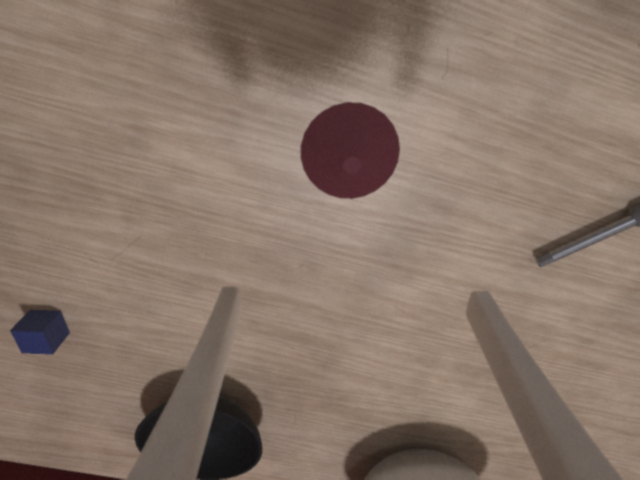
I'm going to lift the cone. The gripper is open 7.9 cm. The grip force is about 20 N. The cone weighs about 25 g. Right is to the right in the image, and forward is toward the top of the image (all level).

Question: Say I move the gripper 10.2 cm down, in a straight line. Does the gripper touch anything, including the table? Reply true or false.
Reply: false

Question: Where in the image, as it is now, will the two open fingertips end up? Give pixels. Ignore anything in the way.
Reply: (273, 183) and (411, 185)

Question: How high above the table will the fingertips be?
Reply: 3.6 cm
